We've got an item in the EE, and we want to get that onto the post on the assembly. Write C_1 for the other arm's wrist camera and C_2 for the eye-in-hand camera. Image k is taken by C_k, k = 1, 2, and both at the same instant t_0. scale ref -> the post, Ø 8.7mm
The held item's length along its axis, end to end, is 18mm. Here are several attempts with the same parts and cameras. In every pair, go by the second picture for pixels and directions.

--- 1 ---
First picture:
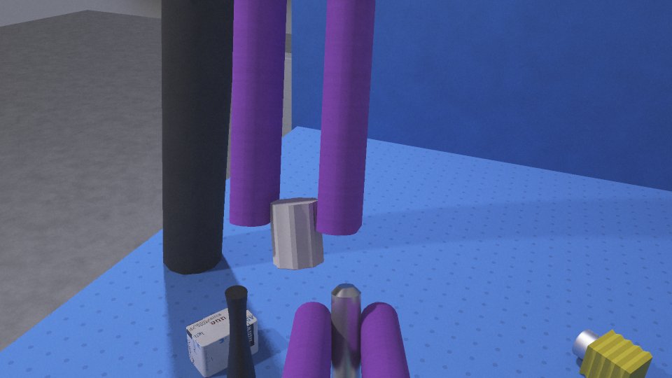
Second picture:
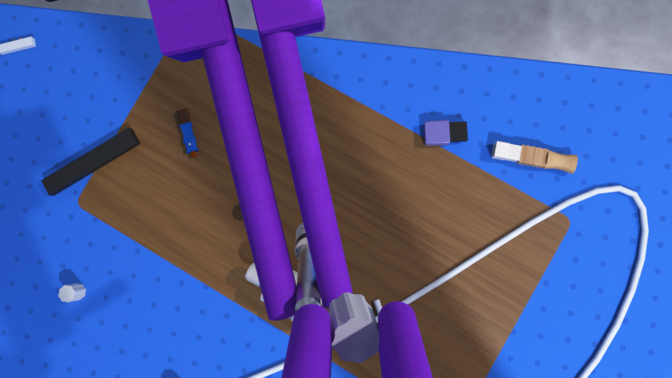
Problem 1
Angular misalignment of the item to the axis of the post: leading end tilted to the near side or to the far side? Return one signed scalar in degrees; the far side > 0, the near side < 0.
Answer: 0
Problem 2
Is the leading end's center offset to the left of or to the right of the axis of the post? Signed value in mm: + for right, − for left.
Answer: +13.5
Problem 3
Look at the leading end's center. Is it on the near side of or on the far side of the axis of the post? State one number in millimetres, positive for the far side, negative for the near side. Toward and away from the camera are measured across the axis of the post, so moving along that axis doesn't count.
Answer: -1.9
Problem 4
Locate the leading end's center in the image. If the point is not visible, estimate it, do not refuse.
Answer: [349, 312]
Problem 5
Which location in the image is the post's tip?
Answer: [307, 311]
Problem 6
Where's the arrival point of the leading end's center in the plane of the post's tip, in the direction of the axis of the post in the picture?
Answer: [347, 303]
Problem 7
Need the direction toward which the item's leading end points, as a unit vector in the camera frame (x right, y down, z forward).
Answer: [-0.10, -0.23, 0.97]

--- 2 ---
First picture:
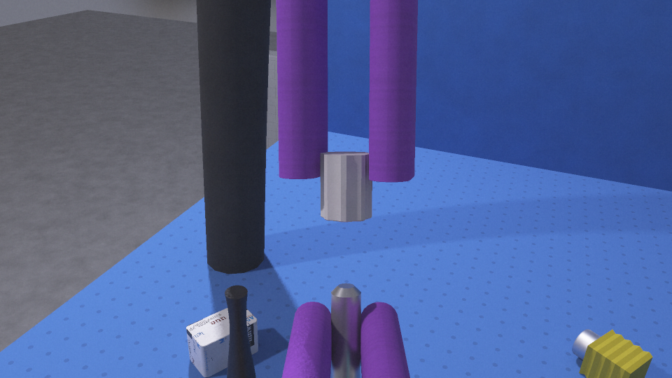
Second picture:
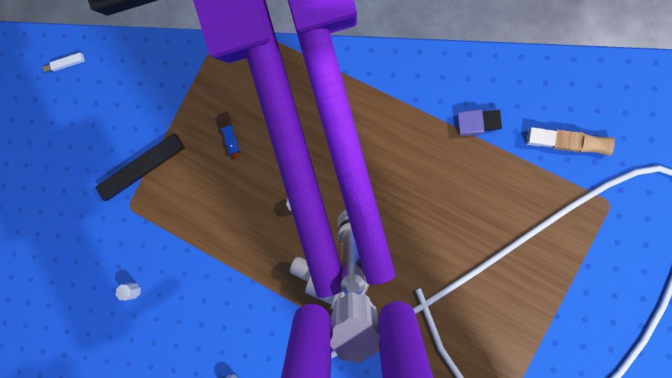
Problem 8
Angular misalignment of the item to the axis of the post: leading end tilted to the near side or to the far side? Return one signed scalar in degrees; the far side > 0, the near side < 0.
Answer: 0
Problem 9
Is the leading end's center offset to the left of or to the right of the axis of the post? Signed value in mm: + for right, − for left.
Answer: 0.0
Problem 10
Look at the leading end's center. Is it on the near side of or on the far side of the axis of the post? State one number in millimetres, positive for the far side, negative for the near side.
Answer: 0.0
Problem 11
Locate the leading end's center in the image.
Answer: [353, 312]
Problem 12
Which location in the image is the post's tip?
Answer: [353, 287]
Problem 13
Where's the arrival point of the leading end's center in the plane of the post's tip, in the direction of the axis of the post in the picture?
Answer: [353, 287]
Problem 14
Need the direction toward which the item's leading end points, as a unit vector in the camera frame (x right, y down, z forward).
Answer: [0.02, -0.22, 0.97]

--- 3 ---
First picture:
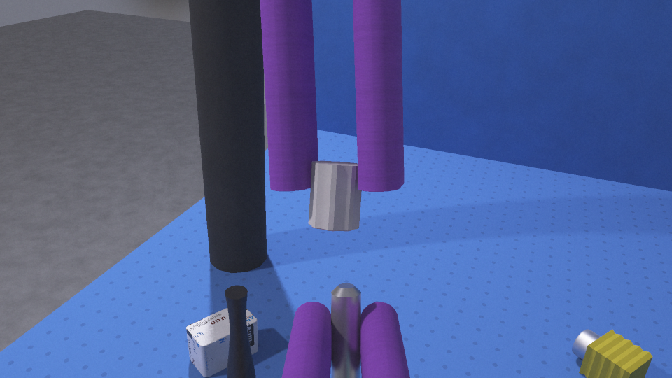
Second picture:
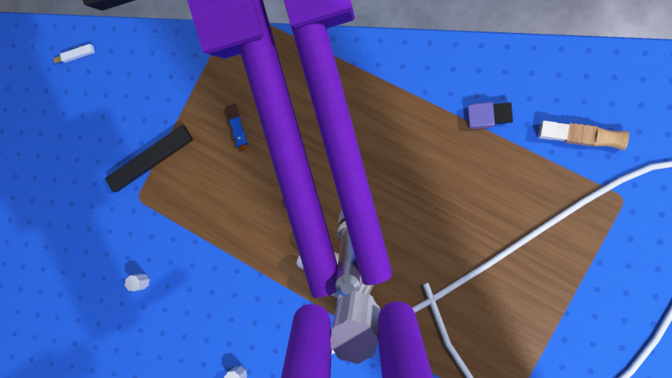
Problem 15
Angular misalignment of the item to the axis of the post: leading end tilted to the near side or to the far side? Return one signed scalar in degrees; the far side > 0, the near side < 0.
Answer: -2
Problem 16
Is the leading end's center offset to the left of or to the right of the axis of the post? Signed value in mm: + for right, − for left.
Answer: +3.7
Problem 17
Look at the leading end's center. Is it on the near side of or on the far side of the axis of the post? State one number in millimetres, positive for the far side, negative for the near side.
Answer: -0.2
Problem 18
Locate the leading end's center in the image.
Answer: [357, 311]
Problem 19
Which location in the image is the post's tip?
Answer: [347, 288]
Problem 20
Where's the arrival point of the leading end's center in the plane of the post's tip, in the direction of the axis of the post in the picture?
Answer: [358, 288]
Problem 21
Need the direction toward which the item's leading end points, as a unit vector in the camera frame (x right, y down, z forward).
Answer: [0.10, -0.28, 0.95]

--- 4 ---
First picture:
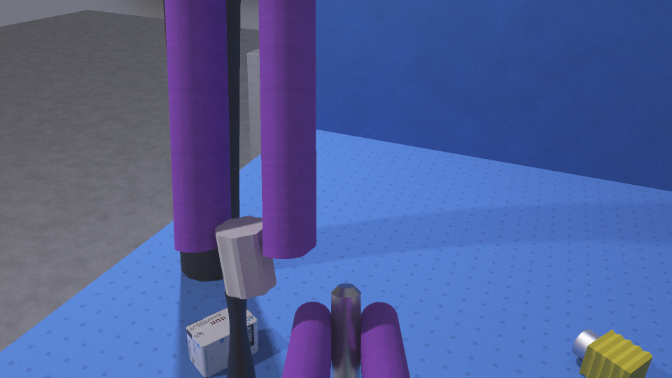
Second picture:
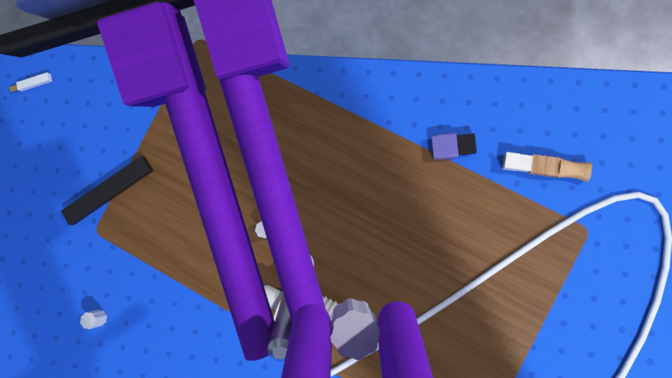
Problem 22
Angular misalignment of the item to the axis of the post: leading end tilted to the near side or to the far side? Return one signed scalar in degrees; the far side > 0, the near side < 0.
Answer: +13
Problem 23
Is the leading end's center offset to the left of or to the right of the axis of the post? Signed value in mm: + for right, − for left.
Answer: +22.7
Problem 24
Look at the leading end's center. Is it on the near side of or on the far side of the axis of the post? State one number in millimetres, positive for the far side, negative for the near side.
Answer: -15.2
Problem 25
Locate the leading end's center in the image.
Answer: [352, 320]
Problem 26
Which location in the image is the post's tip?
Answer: [279, 352]
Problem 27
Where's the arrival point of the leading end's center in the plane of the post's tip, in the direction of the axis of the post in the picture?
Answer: [352, 318]
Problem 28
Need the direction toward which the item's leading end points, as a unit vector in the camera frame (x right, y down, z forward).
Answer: [-0.01, 0.01, 1.00]

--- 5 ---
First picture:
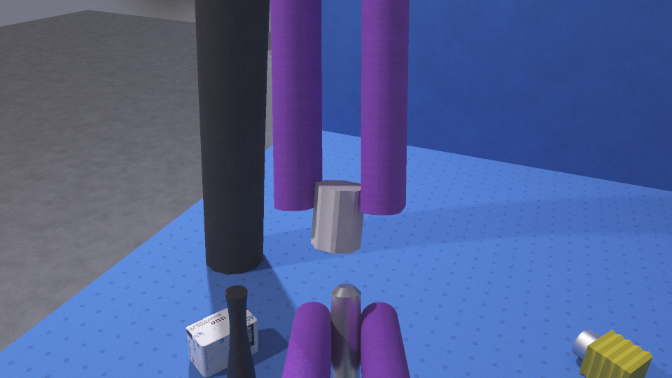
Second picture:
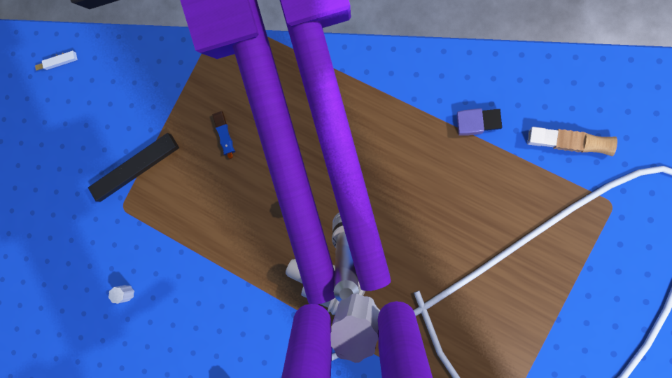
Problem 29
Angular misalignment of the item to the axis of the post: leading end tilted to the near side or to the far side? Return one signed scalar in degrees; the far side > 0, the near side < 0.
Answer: +3
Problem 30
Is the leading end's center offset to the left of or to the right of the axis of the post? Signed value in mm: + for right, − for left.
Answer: +3.7
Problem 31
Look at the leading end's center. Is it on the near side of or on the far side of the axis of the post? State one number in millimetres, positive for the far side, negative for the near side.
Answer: +2.3
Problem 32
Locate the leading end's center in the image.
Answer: [358, 314]
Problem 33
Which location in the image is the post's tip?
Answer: [346, 294]
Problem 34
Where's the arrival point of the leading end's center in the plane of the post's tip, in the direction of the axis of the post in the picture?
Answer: [357, 300]
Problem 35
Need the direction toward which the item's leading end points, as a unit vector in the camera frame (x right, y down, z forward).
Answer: [0.12, -0.17, 0.98]

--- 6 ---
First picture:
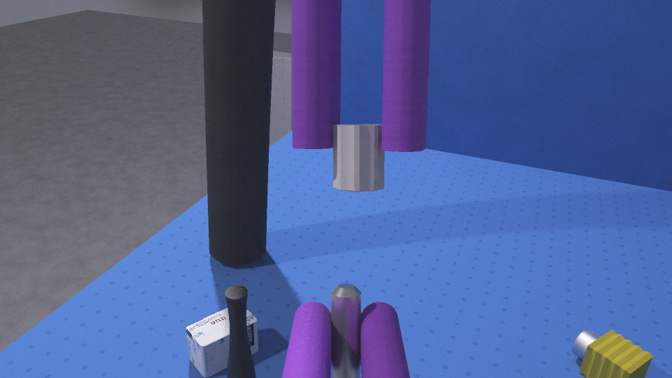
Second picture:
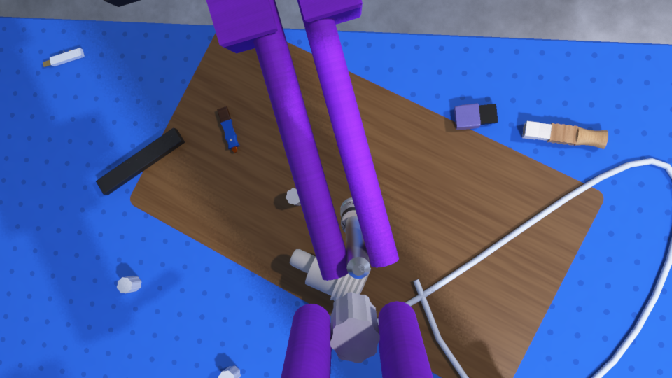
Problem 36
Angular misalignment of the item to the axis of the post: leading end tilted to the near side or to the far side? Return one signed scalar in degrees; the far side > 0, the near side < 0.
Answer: 0
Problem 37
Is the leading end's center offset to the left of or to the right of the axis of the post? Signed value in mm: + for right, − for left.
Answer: -2.9
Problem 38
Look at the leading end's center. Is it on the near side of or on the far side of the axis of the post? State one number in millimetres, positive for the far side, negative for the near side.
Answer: +3.4
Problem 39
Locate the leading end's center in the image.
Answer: [353, 312]
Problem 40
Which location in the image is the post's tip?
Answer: [358, 269]
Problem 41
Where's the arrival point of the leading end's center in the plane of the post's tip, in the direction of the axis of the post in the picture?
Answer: [351, 279]
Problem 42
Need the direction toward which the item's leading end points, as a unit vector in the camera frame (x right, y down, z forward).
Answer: [0.01, -0.23, 0.97]
